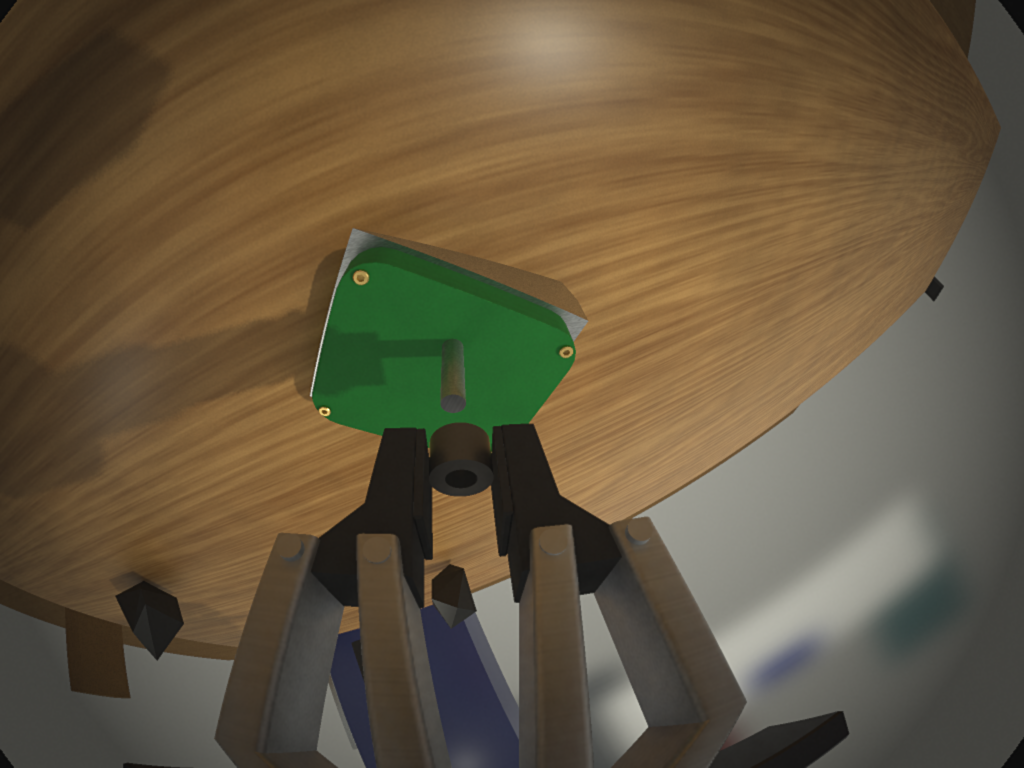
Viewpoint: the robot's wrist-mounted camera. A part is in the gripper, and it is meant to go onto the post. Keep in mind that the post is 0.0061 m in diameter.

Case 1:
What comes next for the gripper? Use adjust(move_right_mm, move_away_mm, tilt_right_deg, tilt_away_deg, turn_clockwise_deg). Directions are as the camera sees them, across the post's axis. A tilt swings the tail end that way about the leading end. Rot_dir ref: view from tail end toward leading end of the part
adjust(-1.3, -4.4, 0, 0, 0)

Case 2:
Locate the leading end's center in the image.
(459, 441)

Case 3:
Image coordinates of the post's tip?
(453, 403)

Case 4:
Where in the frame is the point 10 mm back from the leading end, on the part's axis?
(461, 477)

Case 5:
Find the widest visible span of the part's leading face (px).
60

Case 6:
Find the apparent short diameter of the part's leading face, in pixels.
39

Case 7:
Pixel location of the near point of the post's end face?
(452, 394)

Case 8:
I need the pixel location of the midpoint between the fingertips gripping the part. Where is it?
(460, 454)

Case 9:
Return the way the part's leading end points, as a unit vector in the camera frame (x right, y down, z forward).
[-0.12, -0.66, 0.74]

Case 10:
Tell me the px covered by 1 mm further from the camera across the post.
3.0

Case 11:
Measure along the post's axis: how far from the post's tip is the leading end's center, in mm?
8.2 mm

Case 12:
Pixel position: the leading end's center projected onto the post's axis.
(453, 429)

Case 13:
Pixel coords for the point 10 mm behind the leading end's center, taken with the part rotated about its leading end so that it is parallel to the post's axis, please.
(461, 477)

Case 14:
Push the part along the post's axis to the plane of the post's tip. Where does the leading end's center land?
(458, 416)
